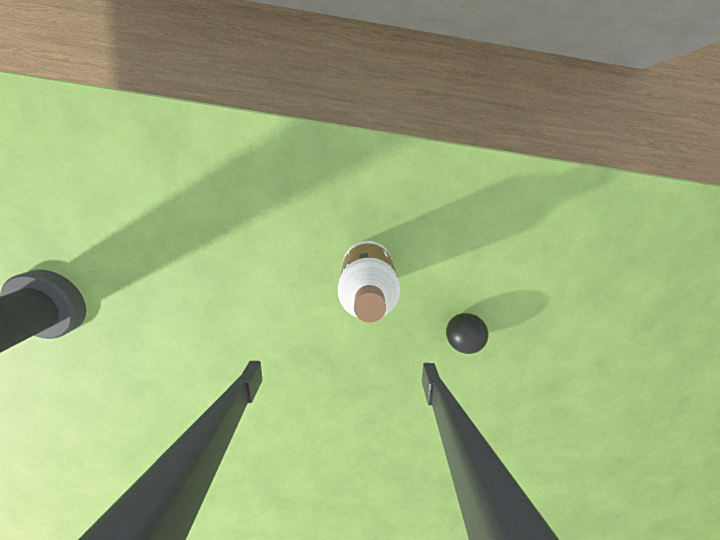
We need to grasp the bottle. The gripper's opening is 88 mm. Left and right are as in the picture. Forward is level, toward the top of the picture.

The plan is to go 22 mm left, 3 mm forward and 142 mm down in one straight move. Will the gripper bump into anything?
Yes.
